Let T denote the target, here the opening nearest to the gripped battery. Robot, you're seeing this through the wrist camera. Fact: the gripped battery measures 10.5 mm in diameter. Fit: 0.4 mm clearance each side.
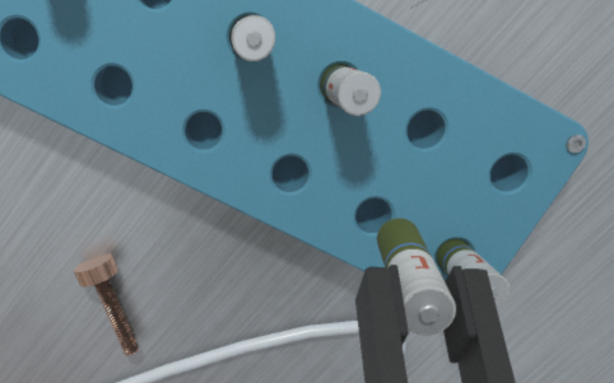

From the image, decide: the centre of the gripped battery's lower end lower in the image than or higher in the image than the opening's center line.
Higher
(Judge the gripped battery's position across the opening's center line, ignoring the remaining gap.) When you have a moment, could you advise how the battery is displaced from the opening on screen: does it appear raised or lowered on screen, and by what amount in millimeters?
Raised, 5.4 mm
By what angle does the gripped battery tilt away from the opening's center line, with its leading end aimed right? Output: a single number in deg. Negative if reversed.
6
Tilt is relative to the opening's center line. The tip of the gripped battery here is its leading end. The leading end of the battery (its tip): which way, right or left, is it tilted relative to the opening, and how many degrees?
Right, 6°
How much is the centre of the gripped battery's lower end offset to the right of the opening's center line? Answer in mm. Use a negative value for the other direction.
-2.9
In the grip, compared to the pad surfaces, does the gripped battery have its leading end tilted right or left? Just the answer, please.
Right
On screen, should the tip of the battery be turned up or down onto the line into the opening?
down
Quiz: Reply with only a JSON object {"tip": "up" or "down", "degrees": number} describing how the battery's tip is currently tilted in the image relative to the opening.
{"tip": "up", "degrees": 2}
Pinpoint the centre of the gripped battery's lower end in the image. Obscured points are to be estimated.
(397, 237)
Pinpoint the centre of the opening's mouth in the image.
(374, 216)
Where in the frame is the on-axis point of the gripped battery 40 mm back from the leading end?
(424, 303)
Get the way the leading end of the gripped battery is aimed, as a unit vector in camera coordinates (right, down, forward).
[0.13, -0.39, 0.91]
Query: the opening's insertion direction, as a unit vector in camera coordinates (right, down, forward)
[0.03, -0.36, 0.93]
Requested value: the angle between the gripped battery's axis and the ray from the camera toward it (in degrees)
21 deg
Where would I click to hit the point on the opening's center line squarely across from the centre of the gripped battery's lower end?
(406, 257)
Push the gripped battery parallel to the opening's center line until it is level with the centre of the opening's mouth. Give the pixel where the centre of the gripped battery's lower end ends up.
(366, 199)
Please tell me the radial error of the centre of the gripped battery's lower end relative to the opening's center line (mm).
6.1 mm
